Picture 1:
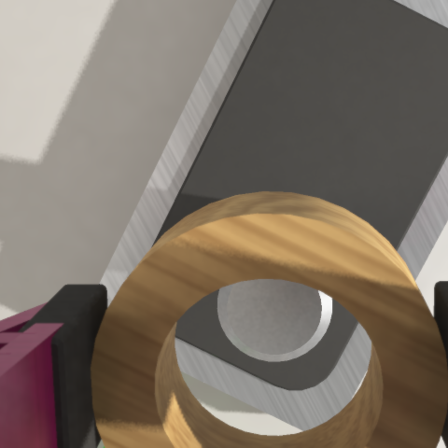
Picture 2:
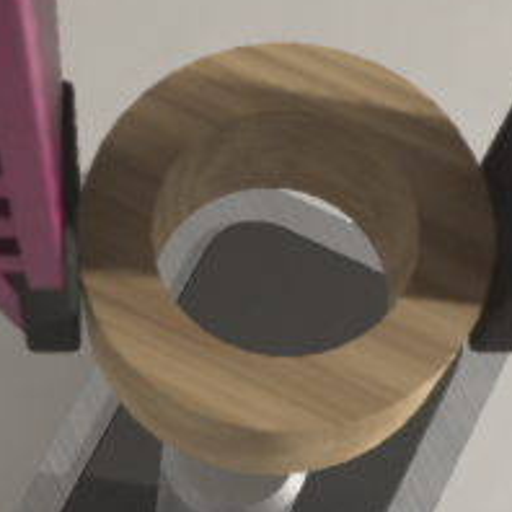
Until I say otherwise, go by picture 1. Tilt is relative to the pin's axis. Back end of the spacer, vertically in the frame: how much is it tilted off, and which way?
2.4°, down
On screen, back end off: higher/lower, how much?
Lower, 2.4°
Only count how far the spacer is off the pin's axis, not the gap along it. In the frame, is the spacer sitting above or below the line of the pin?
Above
